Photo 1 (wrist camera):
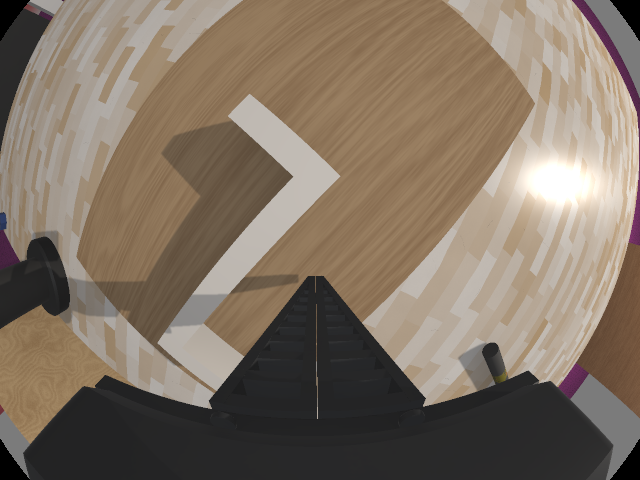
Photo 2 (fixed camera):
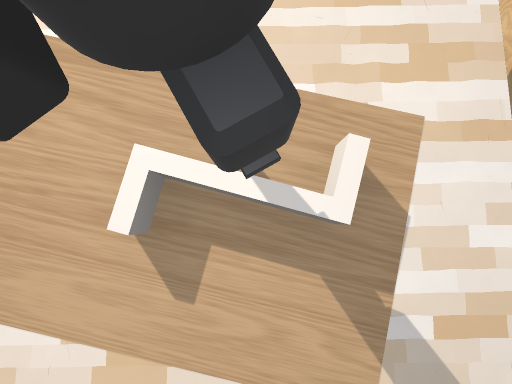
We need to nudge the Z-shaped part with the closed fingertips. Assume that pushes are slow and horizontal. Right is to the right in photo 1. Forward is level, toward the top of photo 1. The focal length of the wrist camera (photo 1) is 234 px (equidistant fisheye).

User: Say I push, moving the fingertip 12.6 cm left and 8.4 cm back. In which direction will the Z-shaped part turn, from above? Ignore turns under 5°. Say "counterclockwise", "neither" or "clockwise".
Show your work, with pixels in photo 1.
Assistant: The push goes from [315, 280] to [166, 366].
In photo 1, it goes mostly left.
The center of mass is at [232, 269]. Projected to the push's height, it's at [237, 264].
The push's line passes below the center of mass.
Pushing left, below the center of mass, turns it clockwise.
Answer: clockwise

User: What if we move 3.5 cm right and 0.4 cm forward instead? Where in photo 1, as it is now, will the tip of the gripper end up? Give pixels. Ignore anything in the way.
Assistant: [375, 272]
